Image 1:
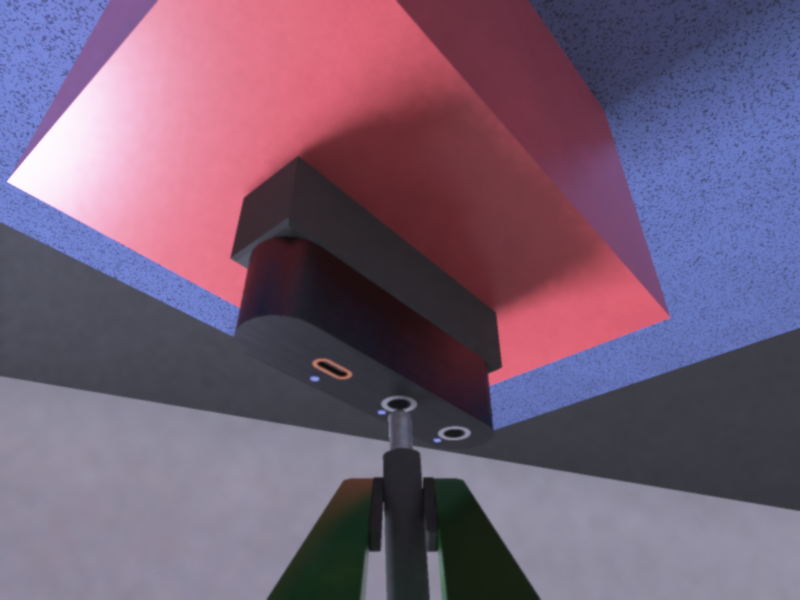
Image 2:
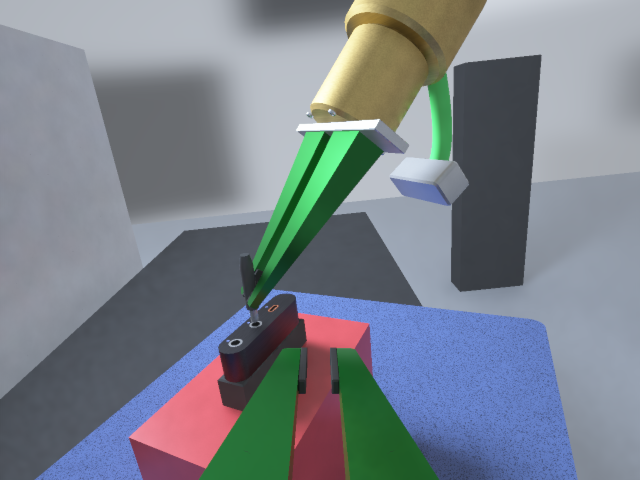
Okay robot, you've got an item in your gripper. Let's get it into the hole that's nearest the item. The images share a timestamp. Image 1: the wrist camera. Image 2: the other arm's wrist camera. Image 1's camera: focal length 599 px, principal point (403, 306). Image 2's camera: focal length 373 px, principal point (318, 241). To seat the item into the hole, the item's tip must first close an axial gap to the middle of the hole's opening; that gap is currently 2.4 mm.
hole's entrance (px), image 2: (255, 324)

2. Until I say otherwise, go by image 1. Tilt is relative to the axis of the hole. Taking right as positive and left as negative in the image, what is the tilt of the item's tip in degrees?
-2.6°
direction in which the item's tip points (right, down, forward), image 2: [0.08, 0.93, 0.35]
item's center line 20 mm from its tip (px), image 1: (403, 493)
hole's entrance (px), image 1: (399, 404)
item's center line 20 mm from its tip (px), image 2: (251, 295)
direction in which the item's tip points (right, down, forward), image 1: [-0.05, -0.81, 0.59]
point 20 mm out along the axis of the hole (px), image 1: (398, 483)
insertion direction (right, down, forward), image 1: [0.00, -0.81, 0.59]
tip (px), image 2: (255, 321)
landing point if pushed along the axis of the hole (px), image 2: (255, 324)
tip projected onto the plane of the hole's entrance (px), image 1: (399, 404)
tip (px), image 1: (399, 413)
